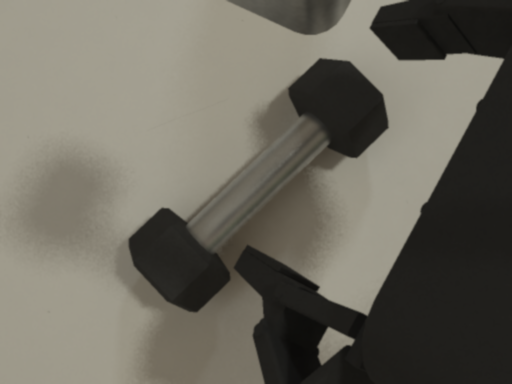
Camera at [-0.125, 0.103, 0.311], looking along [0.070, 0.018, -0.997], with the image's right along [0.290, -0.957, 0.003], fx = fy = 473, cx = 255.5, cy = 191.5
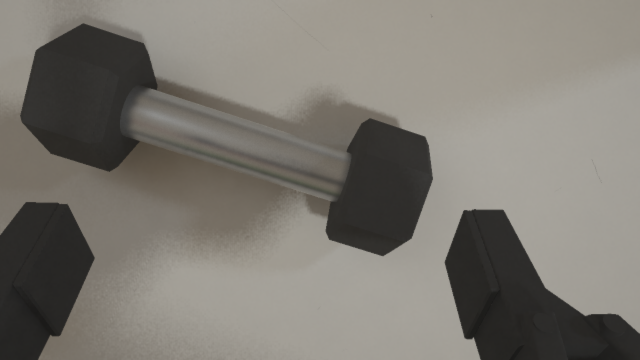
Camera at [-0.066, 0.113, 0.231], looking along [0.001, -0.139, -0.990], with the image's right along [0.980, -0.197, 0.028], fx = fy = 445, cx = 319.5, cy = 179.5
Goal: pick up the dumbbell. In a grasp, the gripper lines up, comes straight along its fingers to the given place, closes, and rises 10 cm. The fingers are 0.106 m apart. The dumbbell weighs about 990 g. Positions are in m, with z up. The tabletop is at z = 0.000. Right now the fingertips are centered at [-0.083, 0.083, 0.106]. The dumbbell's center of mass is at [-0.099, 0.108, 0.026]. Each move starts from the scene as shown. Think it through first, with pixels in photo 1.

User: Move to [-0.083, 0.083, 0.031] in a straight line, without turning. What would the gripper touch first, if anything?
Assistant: Path of the gripper's tip: [326, 148] to [307, 168]
Height above the table: 0.106 m to 0.031 m
After 0.049 m, a finger hits the dumbbell at [372, 89].
Answer: The dumbbell

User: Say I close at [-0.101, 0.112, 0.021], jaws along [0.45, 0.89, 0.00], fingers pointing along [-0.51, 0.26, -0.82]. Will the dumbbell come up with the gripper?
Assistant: Open fingertips: [189, 125] and [314, 244]
Their height above the table: 0.021 m
Way in: clear.
The fingers overlap it by 0.029 m from their tips.
Width at the pads: 0.024 m
Once gripped, the pads press on it head-on.
Weight: about 990 g
Center of mass: [259, 182]
The pads can hold that.
Answer: Yes
